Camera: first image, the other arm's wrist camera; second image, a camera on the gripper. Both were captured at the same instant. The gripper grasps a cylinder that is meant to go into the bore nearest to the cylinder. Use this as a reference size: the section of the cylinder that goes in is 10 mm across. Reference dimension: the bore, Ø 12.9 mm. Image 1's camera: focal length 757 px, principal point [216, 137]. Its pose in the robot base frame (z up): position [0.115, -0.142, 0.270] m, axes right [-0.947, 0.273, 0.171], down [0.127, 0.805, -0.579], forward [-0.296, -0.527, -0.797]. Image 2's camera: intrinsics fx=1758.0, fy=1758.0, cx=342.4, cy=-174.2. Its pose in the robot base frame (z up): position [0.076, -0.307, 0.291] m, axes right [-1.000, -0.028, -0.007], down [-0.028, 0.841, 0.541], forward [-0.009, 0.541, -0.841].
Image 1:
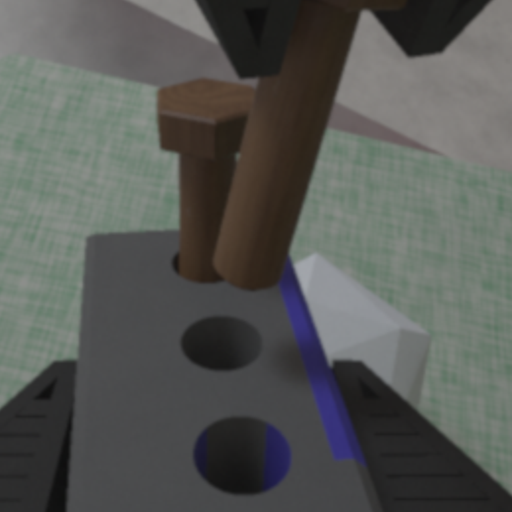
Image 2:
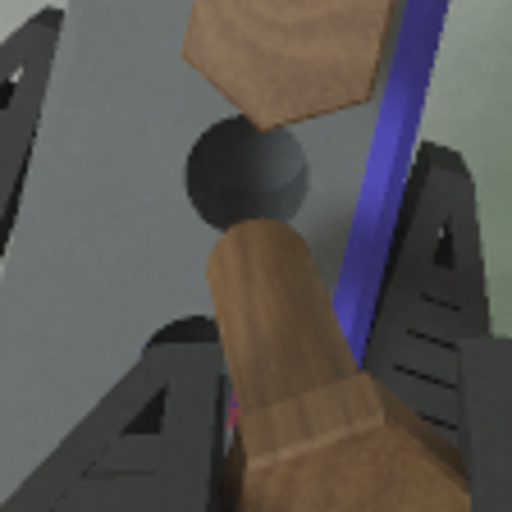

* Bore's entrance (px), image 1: [221, 342]
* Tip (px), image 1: [245, 274]
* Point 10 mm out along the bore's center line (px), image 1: [222, 289]
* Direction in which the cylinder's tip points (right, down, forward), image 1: [-0.20, 0.87, 0.45]
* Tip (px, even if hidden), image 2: [257, 263]
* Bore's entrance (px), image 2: [247, 176]
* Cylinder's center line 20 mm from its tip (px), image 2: [287, 355]
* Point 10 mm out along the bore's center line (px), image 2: [242, 201]
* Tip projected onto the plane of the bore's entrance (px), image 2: [263, 219]
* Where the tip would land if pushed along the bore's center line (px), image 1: [242, 358]
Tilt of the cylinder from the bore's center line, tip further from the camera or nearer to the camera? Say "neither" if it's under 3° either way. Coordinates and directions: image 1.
neither
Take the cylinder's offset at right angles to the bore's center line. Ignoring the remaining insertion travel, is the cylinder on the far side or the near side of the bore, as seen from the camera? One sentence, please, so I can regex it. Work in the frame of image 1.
It is on the near side.
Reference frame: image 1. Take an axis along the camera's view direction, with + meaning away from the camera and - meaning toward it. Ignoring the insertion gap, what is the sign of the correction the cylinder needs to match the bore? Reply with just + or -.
+
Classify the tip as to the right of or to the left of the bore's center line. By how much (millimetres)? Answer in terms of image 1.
Right, 3.3 mm
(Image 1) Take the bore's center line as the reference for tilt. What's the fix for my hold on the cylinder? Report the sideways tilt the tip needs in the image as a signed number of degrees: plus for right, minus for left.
10.8°
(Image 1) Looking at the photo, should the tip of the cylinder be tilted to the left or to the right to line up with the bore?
To the right.
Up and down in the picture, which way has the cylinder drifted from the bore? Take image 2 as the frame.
Down
